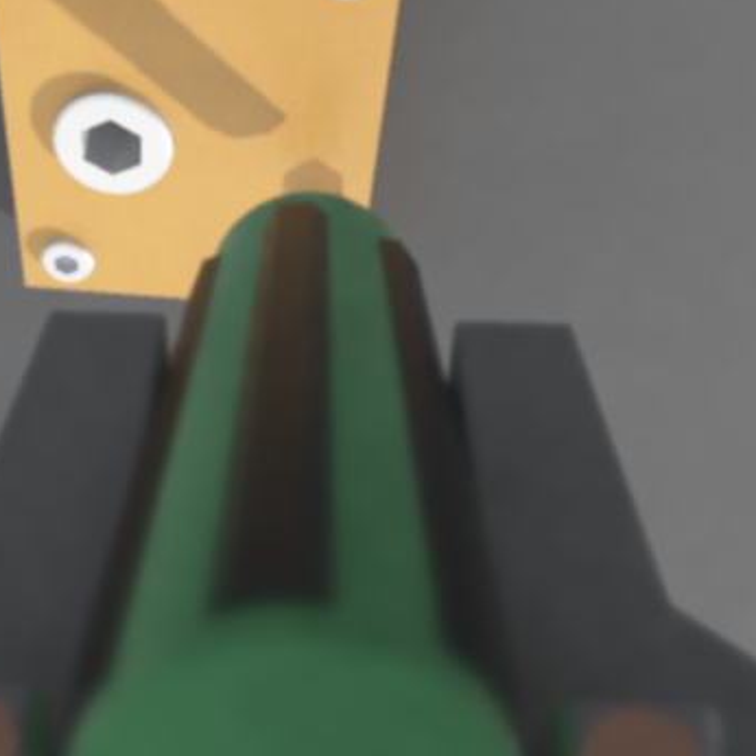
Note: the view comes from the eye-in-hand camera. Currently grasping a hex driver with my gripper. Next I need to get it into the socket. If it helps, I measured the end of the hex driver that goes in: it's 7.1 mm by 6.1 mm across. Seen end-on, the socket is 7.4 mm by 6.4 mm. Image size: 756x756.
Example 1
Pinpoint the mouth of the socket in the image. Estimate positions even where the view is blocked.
(111, 148)
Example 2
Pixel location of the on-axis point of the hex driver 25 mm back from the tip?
(310, 253)
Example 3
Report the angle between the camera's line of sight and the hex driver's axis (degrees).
13
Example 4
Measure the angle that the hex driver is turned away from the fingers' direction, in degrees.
20
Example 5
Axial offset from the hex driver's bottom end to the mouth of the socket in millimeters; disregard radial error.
2.9 mm
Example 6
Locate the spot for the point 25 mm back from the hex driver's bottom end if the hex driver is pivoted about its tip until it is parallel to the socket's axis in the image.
(305, 359)
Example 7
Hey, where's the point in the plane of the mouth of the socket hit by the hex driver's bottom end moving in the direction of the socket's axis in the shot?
(313, 172)
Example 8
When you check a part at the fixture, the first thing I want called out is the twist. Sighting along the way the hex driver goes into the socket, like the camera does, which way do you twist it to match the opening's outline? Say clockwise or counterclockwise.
clockwise
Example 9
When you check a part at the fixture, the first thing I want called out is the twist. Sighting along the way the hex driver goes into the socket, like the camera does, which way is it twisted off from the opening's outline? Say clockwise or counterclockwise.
counterclockwise
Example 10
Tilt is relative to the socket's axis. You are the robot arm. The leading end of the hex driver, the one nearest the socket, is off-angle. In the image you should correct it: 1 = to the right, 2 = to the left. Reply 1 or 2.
2
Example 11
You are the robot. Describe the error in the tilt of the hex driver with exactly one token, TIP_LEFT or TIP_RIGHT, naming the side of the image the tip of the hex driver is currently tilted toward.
TIP_RIGHT
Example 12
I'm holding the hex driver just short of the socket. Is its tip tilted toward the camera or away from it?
Away from the camera.
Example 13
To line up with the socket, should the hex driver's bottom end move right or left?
left
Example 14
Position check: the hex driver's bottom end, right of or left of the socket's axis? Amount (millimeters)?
21.6 mm right
